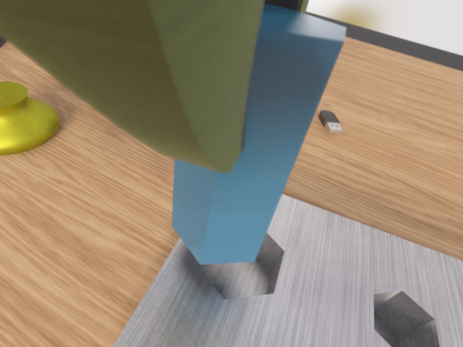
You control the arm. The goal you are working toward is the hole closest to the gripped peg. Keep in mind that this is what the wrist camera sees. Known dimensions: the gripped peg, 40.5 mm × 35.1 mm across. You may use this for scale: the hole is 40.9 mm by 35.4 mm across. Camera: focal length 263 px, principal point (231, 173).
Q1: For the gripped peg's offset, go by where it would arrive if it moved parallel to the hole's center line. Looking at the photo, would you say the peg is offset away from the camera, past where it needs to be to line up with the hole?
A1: Yes
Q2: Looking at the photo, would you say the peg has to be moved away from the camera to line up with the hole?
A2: No
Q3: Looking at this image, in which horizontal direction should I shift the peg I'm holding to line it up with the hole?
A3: To the right.
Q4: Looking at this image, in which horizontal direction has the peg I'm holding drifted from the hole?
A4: To the left.
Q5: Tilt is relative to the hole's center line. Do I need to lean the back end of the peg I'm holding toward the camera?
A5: Yes.
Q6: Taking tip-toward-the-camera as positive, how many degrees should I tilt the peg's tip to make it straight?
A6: -6 degrees
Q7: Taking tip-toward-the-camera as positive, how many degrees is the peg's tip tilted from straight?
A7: 6 degrees
